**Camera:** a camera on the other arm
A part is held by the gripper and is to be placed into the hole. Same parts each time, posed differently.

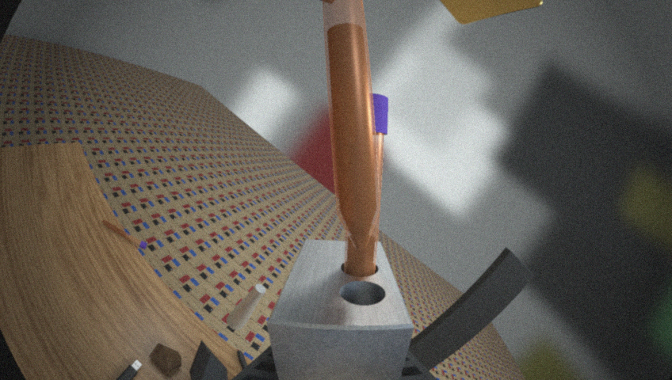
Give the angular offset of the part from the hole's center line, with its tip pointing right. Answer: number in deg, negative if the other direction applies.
6

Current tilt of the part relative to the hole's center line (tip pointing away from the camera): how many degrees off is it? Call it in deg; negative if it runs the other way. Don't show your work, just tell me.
2

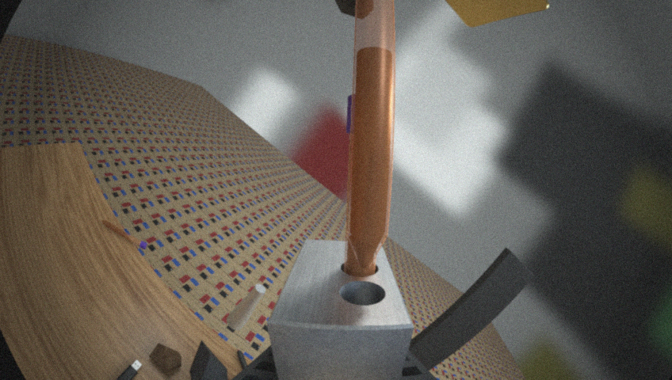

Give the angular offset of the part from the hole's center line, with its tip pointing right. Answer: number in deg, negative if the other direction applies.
0

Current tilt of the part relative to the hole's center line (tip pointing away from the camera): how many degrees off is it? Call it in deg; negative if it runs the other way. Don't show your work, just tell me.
0

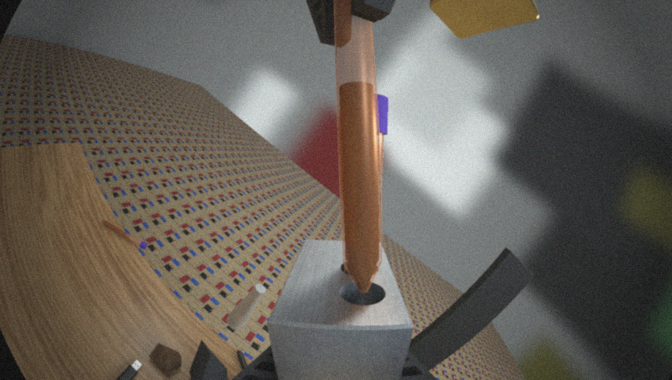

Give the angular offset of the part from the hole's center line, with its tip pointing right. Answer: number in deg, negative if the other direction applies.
5

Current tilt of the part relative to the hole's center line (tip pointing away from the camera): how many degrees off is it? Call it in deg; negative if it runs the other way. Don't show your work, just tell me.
-3

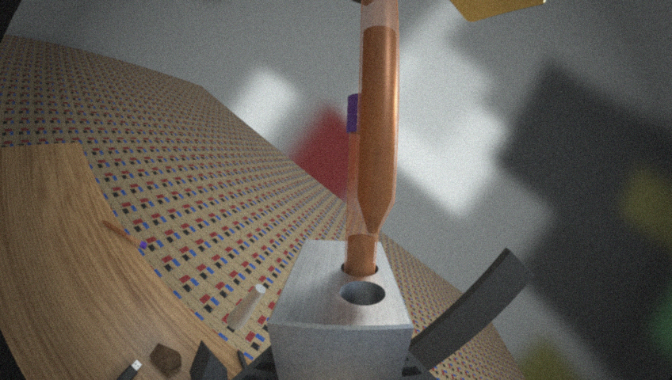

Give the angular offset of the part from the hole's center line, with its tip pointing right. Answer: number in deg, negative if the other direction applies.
0

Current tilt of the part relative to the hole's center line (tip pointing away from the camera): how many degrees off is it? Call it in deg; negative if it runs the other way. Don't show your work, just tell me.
0

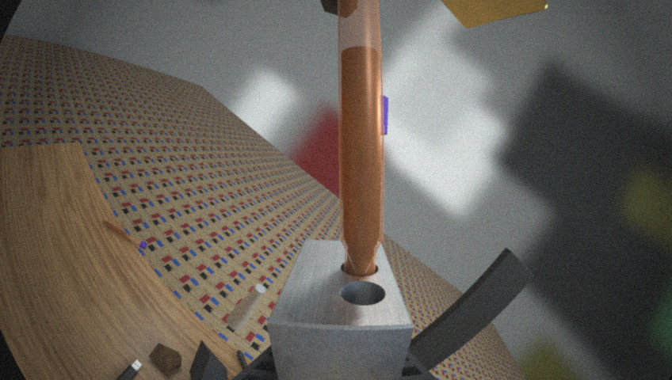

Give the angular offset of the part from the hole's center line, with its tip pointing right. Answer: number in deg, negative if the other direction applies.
3

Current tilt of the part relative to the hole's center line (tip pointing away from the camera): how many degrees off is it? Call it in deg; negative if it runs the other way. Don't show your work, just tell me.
1

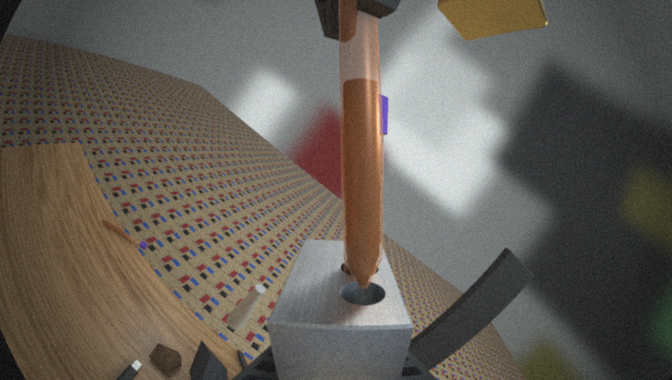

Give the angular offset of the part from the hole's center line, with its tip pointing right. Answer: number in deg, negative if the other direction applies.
4

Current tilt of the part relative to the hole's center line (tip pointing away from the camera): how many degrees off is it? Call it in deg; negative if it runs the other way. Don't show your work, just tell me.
-1

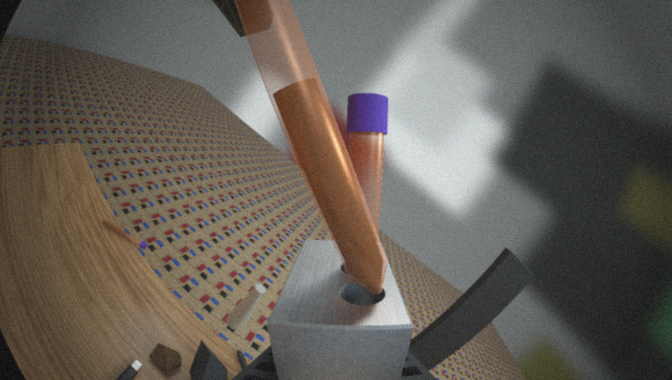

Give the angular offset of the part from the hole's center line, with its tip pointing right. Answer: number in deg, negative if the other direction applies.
20

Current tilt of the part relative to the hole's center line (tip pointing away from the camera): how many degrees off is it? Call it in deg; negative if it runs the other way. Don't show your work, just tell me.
16

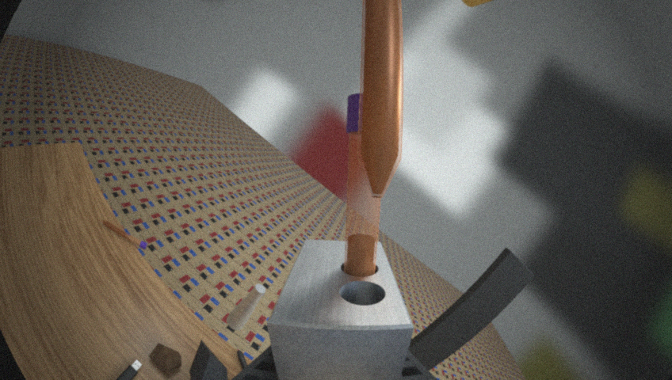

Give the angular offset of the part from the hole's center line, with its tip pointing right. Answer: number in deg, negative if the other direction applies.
0

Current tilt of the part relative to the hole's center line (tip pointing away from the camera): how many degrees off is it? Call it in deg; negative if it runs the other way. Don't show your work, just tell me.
0
